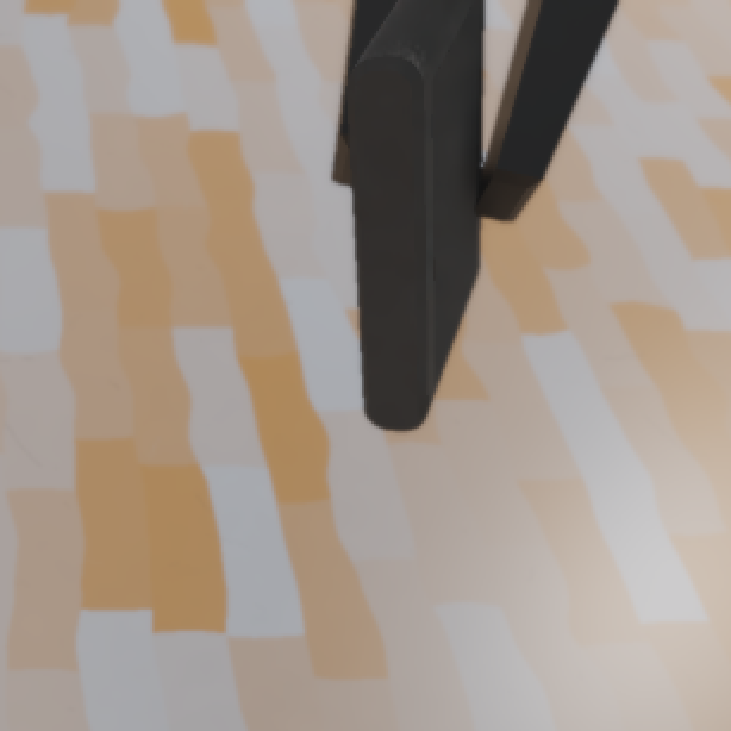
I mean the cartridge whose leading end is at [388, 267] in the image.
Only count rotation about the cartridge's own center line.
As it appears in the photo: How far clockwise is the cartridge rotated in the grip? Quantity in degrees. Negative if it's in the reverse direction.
-17
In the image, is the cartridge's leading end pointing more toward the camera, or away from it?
Toward
